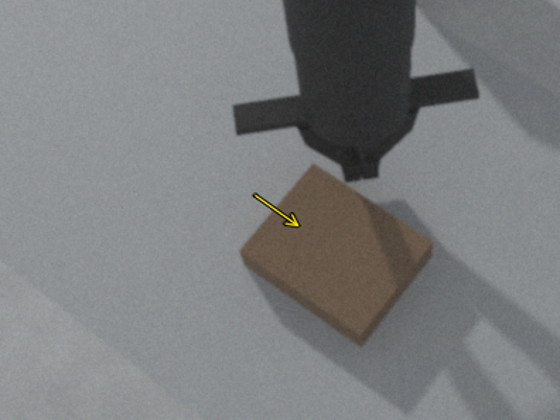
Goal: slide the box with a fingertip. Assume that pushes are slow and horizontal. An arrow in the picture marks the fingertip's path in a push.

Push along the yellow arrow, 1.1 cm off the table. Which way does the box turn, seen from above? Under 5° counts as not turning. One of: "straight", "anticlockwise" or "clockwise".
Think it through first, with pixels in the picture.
The push goes from (255, 195) to (297, 225).
In the picture, it goes mostly right.
The center of mass is at (336, 253).
The push's line passes through the center of mass.
Pushing right, through the center of mass, slides it with almost no turn.
Answer: straight
